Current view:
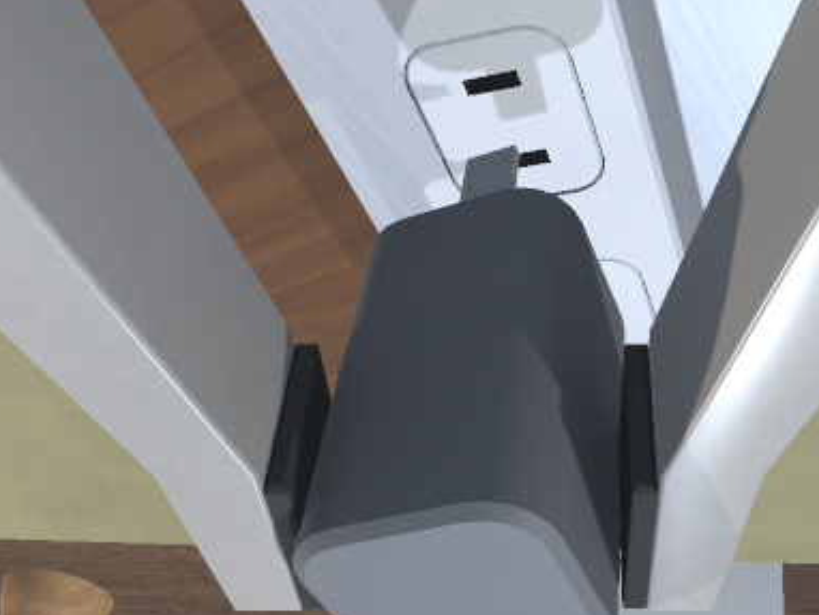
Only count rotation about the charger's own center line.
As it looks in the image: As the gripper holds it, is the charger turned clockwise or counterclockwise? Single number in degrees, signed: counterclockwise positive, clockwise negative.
20.3

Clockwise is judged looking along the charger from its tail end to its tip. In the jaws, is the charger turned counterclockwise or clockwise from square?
counterclockwise

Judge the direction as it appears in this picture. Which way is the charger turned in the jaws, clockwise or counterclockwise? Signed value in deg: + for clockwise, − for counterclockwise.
-20.3

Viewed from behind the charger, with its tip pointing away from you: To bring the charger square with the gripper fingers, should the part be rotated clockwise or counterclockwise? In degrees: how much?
20.3° clockwise
